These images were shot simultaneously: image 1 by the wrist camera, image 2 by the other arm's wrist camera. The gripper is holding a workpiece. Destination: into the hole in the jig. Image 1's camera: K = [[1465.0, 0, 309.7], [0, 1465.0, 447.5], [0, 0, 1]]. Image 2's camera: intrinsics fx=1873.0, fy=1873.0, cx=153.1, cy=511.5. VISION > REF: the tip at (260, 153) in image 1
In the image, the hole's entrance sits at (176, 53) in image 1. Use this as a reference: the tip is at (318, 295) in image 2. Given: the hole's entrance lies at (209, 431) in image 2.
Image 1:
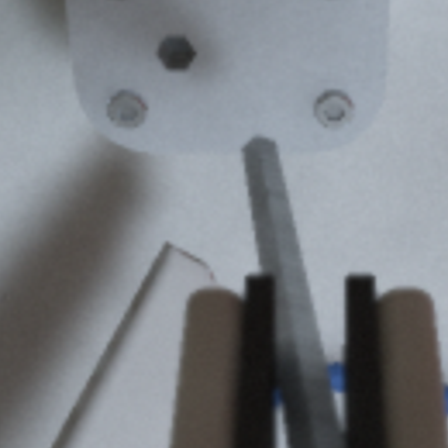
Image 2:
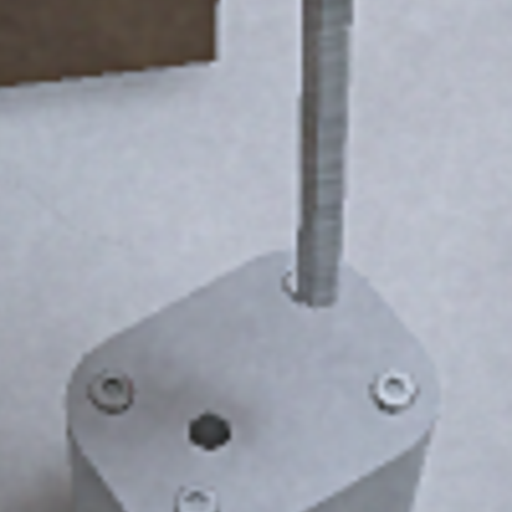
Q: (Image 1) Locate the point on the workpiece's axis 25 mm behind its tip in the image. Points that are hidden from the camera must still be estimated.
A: (277, 240)

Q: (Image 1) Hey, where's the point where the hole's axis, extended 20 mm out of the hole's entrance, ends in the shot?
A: (161, 144)

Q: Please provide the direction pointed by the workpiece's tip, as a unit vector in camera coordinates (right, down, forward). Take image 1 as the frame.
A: [-0.08, -0.46, 0.88]

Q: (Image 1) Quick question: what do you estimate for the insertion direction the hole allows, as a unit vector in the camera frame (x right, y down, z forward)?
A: [0.00, -0.64, 0.77]

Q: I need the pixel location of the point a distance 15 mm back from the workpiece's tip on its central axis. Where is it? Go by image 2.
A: (322, 158)

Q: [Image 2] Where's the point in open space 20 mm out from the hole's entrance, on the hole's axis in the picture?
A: (215, 314)

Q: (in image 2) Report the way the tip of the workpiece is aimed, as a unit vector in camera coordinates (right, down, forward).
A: [0.05, 0.63, 0.77]

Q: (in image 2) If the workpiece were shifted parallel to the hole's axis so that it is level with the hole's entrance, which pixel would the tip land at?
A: (304, 400)

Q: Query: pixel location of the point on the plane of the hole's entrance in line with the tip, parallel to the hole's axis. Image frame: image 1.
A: (264, 72)

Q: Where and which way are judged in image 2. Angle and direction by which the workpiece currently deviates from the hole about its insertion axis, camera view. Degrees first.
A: 19° clockwise

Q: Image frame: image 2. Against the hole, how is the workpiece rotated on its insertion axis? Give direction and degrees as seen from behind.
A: Clockwise 19°

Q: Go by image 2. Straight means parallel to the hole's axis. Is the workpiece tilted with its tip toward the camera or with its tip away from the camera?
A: It's tilted 12° with its tip toward the camera.

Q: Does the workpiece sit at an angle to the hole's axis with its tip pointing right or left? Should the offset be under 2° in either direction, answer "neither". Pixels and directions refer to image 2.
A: right

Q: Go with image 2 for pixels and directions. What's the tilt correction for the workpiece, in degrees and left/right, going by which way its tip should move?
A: 4° left

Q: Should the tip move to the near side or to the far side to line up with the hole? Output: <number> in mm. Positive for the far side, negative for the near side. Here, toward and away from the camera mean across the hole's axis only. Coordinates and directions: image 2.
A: -4.2

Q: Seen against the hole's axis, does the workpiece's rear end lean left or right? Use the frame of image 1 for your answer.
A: right

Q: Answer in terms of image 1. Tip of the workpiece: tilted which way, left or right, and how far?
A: 3° to the left
